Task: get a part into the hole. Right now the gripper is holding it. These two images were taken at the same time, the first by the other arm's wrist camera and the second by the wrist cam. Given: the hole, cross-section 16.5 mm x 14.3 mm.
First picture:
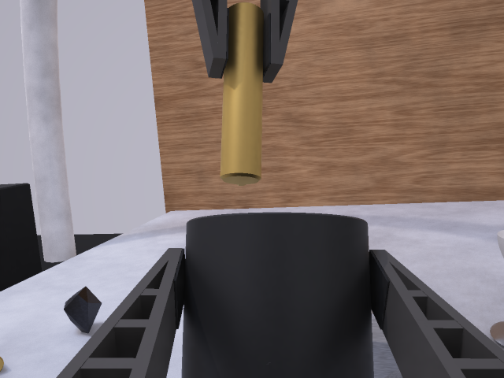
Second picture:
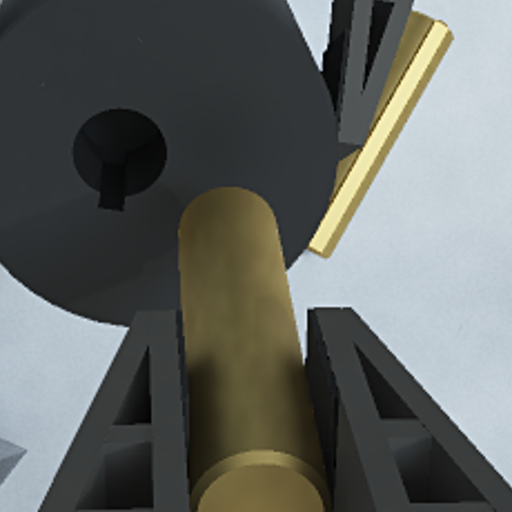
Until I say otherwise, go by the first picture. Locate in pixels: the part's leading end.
(240, 180)

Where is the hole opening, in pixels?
(289, 223)

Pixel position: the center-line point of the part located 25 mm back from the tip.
(242, 111)

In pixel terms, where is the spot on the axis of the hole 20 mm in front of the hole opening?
(289, 163)

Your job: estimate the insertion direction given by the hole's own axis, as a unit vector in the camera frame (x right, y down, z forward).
[-0.01, 0.98, -0.18]

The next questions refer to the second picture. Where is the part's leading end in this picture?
(227, 229)

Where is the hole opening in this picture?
(119, 153)

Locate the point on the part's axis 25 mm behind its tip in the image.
(237, 316)

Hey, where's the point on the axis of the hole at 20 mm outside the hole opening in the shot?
(118, 204)

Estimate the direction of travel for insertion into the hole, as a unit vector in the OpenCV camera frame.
[-0.03, -0.37, 0.93]

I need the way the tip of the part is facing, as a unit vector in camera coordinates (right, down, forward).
[-0.01, -0.40, 0.92]

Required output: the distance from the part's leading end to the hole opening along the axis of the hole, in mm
14.8

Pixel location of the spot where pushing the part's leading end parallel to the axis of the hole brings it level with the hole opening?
(220, 189)

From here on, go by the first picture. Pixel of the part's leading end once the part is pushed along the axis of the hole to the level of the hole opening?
(240, 224)

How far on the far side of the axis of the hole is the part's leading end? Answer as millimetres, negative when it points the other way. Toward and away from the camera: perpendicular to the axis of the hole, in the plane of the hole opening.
+2.6

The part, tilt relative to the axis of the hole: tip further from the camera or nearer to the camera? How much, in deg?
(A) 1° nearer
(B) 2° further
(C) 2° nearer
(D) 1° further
C

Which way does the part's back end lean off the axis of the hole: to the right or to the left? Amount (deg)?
1° right

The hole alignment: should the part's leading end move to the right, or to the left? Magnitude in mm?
16.4 mm right

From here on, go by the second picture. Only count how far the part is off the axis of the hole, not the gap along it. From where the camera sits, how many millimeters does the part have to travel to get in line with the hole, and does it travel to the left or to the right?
14.9 mm, to the left

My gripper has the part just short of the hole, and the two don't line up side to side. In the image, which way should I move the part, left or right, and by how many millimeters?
Left, 14.9 mm

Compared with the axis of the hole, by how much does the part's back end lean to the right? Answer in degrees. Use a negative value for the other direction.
-1
